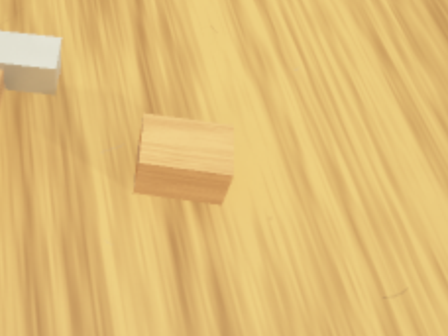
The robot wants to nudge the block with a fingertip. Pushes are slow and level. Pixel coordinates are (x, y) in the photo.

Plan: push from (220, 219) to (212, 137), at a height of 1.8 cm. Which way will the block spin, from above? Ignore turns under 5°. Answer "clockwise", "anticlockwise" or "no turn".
anticlockwise
